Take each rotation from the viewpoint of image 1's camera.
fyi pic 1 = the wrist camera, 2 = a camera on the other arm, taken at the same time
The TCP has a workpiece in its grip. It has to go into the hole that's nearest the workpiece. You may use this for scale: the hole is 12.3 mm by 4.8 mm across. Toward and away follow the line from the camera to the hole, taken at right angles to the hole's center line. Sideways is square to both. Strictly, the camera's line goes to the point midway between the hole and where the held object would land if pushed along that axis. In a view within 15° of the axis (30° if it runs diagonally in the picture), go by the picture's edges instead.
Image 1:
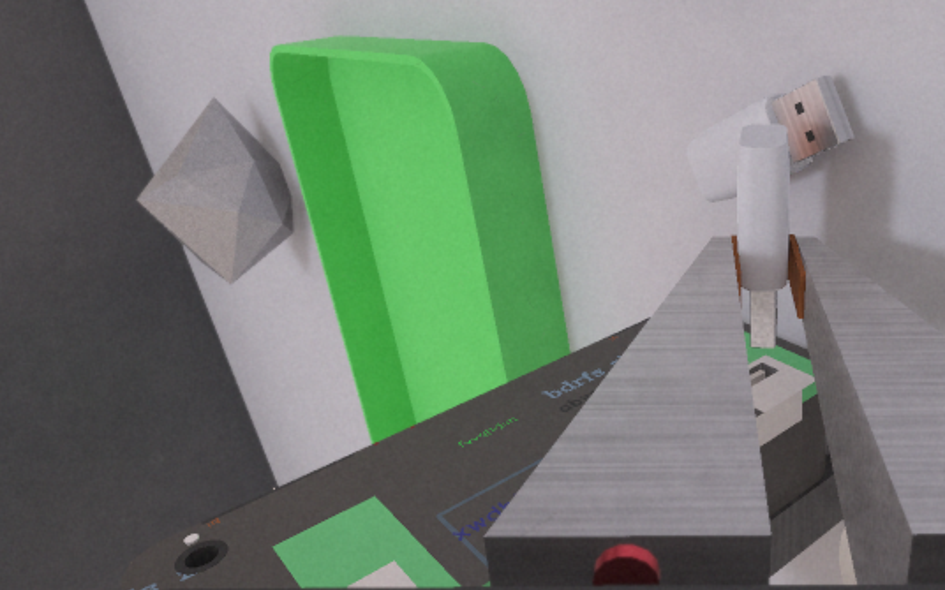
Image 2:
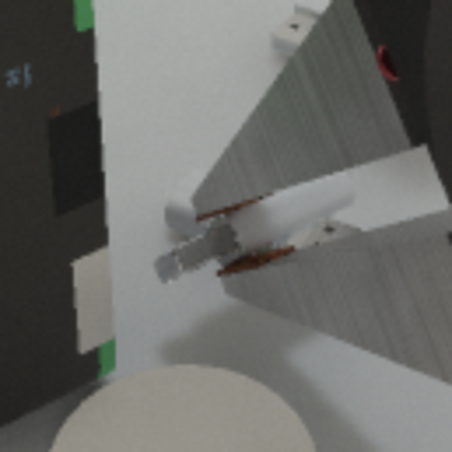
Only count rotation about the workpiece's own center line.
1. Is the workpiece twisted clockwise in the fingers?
yes
